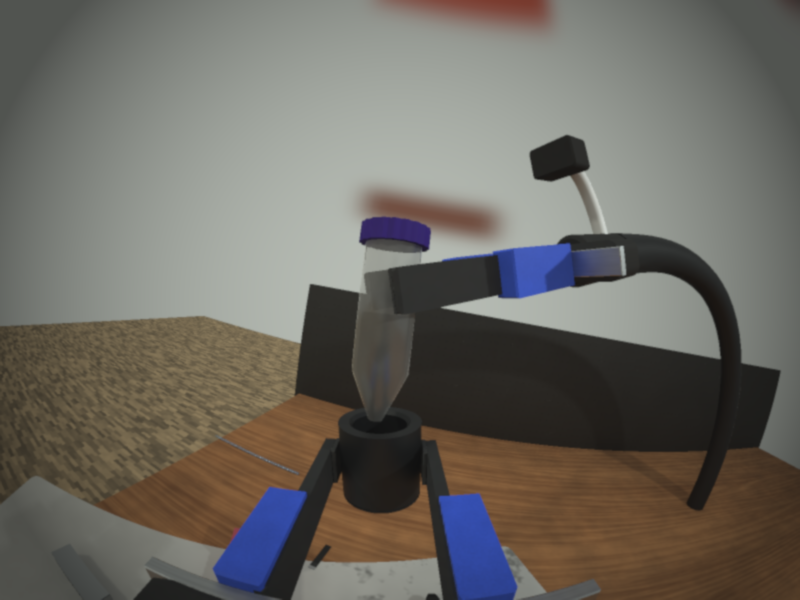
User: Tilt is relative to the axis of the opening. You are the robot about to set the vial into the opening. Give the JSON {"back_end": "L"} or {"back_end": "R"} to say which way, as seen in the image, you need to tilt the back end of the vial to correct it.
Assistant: {"back_end": "L"}

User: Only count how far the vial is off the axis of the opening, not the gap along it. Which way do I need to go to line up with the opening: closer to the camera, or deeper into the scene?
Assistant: Deeper into the scene.

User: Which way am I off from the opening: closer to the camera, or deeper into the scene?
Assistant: Closer to the camera.

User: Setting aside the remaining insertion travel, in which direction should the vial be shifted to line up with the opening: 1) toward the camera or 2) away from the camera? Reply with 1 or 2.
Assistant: 2

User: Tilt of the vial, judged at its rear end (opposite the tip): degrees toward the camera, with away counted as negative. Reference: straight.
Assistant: -2°

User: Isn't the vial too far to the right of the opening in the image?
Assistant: No

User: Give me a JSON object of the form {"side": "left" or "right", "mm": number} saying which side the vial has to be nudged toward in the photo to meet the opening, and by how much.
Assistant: {"side": "right", "mm": 2.5}

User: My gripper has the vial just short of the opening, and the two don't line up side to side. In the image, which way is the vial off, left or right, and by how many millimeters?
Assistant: Left, 2.5 mm
